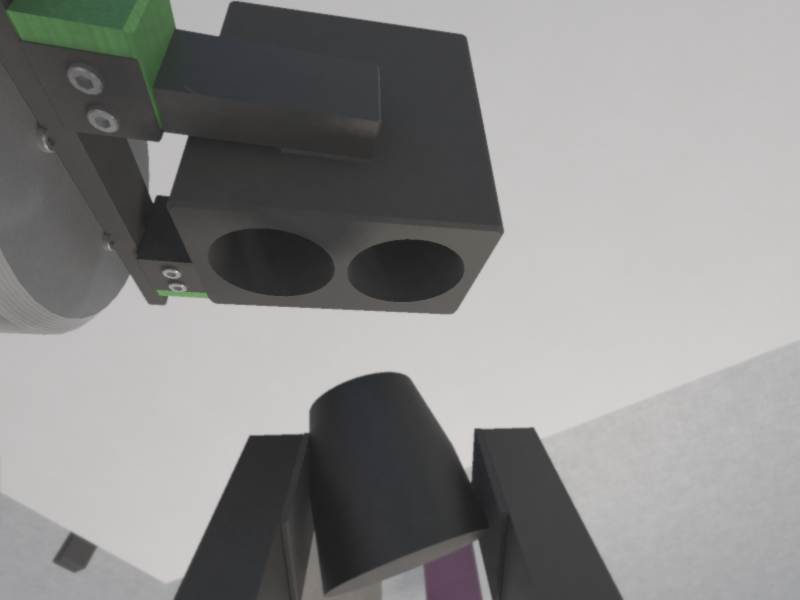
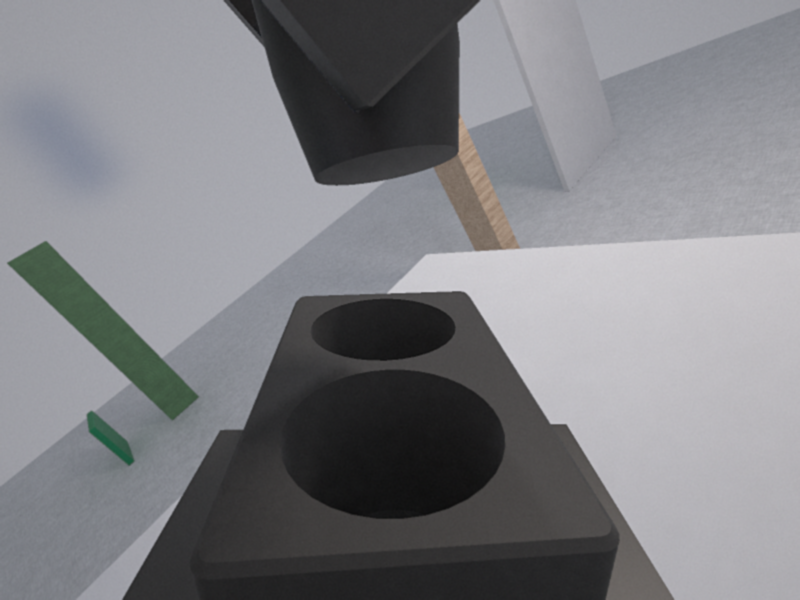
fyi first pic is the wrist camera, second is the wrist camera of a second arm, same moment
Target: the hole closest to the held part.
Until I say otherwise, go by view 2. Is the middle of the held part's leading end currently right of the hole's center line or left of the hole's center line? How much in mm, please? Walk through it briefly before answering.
Leading end at (386, 167), hole at (383, 324)
Gap along the axis ≈ 30.9 mm
Pushed straight in, it lands at (389, 349)
Its miss has a component of 5.8 px right
Scale that way ≈ 5.32 px/mm
Offset = 5.8 / 5.32 = 1.1 mm
Answer: right, 1.1 mm
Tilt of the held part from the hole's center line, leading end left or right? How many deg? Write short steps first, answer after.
Leading end at (386, 167)
10 mm back along its center line: (373, 100)
If it were straight, that would be at (385, 95)
The difference has a component of 12.0 px left
At about 6.83 px/mm, that's 12.0 / 6.83 = 1.8 mm
Its rear end leans asin(1.8 / 10) = 10° that way, so its leading end points right
Answer: right, 10°
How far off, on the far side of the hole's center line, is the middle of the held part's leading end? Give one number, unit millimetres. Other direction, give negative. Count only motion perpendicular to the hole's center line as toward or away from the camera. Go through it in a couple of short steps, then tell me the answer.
View 2: leading end at (386, 167), hole at (383, 324)
View 1: leading end at (362, 400), hole at (405, 274)
Let g be the gap along the axis, d the offset away from view 2's camera, and s the offset to the right in view 2
s ≈ 1.1 mm
In view 2 it looks 23.8 mm out along the axis: 0.91 g + 0.42 d = 23.8
In view 1 it looks -10.2 mm across the axis (right is positive): 0.97 d - 0.23 s = -10.2
Solving: g = 30.9 mm, d = -10.3 mm
Answer: -10.3
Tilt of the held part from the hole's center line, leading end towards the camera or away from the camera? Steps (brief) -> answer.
If it were straight, the held part would be seen about 86° from end-on
It's seen about 101° from end-on
Its rear end leans 101 - 86 = 15° away from the camera, so its leading end points towards the camera
Answer: towards
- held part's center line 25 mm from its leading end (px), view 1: (401, 530)
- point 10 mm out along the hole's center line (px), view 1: (407, 310)
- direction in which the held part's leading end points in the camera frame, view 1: [-0.32, -0.76, 0.57]
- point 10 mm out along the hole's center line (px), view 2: (382, 277)
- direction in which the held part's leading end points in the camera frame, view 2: [0.19, 0.98, 0.09]
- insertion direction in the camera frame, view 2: [0.01, 0.94, 0.35]
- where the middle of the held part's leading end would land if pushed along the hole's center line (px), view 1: (363, 273)
